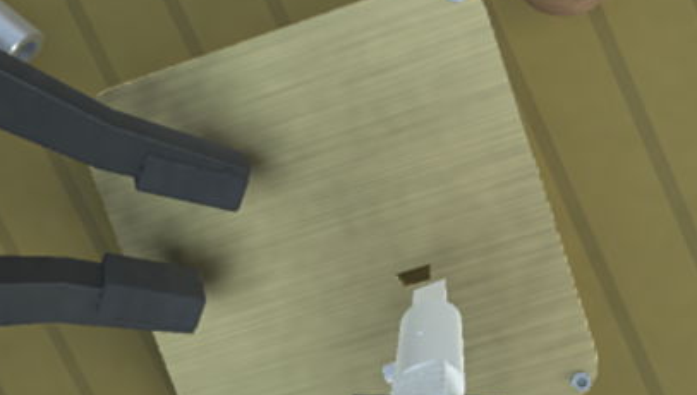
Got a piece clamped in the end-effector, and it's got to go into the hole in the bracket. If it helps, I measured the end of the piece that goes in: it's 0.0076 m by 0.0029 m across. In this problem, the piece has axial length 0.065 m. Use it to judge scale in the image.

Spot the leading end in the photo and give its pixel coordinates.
(431, 289)
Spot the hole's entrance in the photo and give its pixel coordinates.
(415, 276)
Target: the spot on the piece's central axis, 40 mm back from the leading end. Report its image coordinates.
(428, 384)
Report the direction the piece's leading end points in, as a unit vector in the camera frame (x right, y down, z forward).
[0.04, -0.24, 0.97]
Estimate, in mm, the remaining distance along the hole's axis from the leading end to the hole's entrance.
11.8 mm
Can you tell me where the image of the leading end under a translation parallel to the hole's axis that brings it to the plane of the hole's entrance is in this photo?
(434, 274)
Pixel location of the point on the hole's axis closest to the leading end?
(411, 292)
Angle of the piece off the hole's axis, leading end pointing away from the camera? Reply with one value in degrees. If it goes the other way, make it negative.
-5
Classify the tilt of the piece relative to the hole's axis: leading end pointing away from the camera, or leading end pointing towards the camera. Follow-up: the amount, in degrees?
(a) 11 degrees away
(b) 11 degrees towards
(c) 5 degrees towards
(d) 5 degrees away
c
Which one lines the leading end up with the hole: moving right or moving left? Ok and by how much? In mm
Left, 4.4 mm
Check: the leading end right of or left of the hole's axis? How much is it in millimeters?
Right, 4.4 mm
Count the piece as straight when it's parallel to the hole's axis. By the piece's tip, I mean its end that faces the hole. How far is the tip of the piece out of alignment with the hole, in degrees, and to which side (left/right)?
3 degrees, left
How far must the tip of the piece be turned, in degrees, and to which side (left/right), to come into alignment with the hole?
3 degrees, right
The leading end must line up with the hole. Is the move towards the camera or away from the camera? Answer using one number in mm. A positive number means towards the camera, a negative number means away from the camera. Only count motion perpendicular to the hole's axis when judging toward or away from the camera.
-1.6
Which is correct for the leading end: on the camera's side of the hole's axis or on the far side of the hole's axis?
Camera's side
